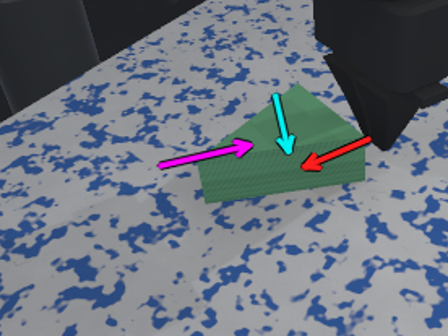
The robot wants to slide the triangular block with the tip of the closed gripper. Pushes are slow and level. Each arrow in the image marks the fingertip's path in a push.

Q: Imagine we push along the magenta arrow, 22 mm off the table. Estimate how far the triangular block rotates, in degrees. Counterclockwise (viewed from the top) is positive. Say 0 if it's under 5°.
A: 26
